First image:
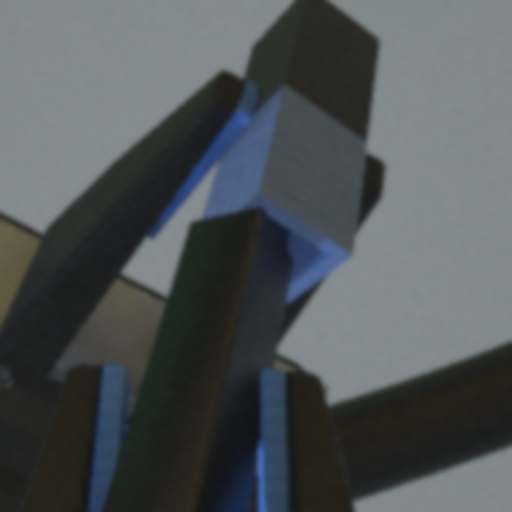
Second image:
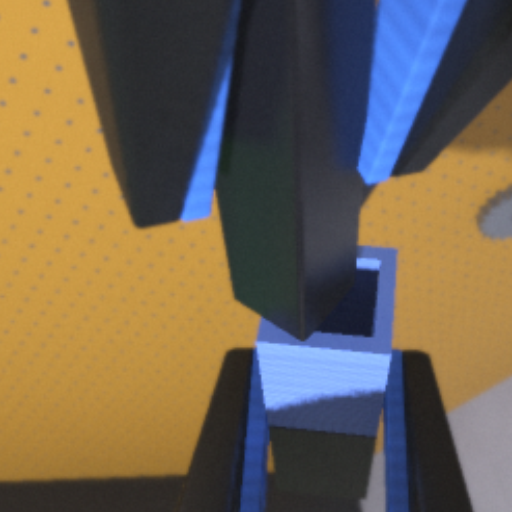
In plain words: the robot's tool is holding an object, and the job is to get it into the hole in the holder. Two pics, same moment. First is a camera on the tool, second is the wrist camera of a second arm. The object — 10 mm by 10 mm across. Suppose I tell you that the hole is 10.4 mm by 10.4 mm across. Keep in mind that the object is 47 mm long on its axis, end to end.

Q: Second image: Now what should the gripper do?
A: Turn the object 29° anticlockwise, as seen from its tail end. Move the object 4 mm to the right. Then push it straight in.
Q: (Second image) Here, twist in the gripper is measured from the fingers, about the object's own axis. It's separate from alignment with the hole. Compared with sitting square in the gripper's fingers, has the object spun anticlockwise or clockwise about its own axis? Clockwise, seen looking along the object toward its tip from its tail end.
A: anticlockwise
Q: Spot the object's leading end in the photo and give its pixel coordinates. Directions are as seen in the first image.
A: [242, 242]
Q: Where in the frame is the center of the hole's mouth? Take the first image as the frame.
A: [270, 254]
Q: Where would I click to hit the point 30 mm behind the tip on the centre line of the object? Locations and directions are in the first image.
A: [188, 461]
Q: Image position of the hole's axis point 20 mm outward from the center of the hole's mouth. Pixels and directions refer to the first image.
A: [241, 389]
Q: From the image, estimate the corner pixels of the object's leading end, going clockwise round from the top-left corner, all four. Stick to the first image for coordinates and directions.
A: [187, 221], [262, 205], [296, 263], [223, 276]
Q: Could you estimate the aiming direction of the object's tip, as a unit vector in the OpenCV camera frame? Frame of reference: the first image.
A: [0.20, -0.73, 0.66]
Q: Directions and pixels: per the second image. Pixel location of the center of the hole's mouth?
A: [330, 292]
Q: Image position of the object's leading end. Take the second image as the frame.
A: [294, 288]
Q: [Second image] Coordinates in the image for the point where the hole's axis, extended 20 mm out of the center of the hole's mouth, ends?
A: [334, 161]
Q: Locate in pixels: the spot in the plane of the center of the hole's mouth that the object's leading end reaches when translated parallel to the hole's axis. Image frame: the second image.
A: [294, 291]
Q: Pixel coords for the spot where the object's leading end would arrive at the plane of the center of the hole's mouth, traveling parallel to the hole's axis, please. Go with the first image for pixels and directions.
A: [242, 239]
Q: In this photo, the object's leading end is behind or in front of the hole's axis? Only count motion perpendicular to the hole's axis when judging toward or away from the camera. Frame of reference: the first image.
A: in front
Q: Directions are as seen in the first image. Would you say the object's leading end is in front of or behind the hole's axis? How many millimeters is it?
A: in front, 2 mm
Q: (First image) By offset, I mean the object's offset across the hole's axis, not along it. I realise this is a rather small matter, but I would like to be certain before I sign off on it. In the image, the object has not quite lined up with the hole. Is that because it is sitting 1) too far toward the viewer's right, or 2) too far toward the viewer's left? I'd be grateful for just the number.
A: 2
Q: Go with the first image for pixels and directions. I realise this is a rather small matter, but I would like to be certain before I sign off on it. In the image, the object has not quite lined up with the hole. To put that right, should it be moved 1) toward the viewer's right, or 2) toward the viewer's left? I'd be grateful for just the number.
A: 1
